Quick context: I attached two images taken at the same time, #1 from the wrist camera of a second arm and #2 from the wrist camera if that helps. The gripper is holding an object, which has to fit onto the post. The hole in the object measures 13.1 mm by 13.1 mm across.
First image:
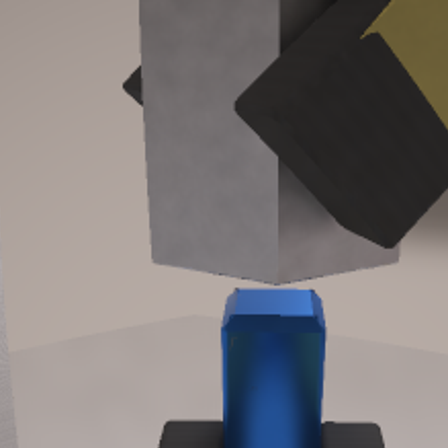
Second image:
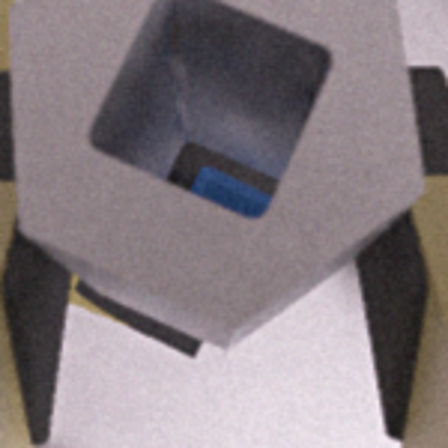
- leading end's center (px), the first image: (274, 241)
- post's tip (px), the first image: (274, 301)
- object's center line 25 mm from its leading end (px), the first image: (275, 31)
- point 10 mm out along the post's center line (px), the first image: (275, 224)
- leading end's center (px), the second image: (213, 213)
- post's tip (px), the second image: (228, 231)
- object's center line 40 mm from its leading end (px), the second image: (212, 126)
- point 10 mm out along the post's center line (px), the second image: (230, 219)
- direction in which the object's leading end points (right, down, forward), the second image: [-0.01, 0.22, 0.98]
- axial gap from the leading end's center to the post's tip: 8.4 mm
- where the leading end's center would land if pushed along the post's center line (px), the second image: (212, 223)
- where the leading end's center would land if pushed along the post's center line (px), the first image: (273, 307)

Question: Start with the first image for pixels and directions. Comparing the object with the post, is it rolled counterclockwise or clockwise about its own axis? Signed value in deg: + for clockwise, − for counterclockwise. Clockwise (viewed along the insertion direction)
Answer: -1

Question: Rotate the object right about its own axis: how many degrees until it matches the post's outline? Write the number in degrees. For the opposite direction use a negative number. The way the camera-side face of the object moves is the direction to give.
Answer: -1

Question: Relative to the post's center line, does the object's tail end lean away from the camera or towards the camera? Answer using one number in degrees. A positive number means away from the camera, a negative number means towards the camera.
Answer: -1

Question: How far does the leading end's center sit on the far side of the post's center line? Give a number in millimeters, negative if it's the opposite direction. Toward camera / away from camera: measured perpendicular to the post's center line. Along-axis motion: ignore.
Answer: -2.1

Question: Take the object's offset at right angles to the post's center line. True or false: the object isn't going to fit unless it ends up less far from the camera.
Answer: False
